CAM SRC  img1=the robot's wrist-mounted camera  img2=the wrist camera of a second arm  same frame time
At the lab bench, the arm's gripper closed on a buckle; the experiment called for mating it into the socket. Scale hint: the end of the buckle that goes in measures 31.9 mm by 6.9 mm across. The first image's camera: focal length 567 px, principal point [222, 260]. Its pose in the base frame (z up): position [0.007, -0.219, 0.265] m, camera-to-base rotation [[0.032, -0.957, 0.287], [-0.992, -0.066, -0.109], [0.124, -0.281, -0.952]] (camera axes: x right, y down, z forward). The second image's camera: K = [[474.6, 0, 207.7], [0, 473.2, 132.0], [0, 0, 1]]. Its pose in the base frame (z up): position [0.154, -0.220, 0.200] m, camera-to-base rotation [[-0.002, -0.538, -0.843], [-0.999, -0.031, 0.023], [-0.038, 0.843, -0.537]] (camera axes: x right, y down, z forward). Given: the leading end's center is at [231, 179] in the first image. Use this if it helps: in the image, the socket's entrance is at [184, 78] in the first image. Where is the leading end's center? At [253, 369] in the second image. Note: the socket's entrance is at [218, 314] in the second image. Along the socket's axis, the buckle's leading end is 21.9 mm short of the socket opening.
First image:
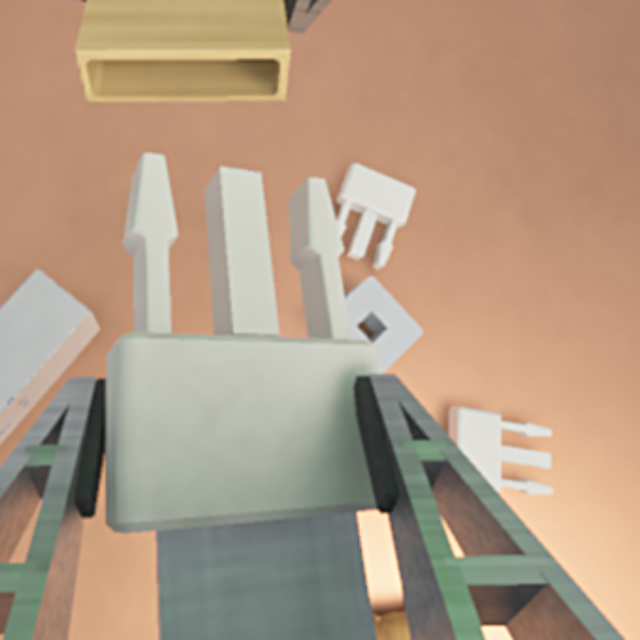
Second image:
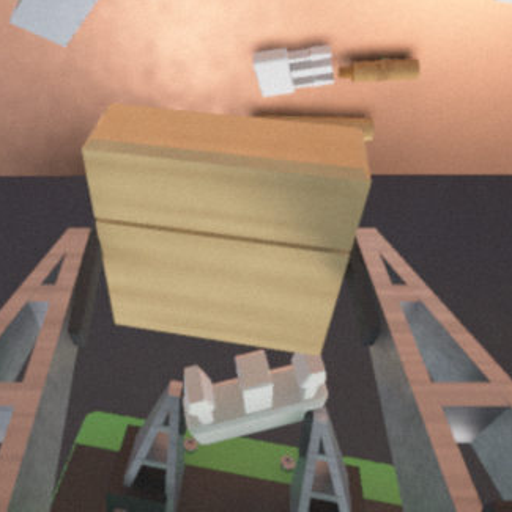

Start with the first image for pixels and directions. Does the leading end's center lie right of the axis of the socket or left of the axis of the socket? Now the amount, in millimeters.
Right, 7.6 mm

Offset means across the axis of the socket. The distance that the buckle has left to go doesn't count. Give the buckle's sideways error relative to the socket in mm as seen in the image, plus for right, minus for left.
+7.6 mm

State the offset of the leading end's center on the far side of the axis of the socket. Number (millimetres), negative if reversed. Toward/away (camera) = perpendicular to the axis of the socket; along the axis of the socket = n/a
2.0

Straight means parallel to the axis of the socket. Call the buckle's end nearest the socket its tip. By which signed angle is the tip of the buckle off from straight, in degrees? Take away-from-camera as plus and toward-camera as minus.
-14°

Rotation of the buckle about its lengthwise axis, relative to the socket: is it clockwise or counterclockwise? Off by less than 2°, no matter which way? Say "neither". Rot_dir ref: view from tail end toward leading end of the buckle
Clockwise

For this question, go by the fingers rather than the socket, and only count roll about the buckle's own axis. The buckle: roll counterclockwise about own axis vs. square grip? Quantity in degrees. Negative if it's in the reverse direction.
-20
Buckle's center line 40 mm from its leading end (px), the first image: [257, 461]
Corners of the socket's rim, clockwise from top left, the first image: [84, 59], [281, 58], [277, 96], [92, 97]
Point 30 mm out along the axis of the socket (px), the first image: [178, 209]
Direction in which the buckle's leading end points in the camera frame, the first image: [-0.07, -0.92, 0.39]
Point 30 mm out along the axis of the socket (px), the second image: [215, 392]
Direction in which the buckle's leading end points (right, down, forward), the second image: [-0.09, -0.64, -0.77]
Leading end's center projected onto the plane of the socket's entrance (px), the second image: [261, 309]
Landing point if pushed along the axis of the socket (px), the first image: [228, 88]

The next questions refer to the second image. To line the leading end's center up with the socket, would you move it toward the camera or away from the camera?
Toward

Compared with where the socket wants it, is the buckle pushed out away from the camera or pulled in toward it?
Pushed out

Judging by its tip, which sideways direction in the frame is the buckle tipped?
Left

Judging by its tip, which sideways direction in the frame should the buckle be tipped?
Right

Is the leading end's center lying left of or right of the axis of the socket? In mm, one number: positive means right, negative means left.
7.6
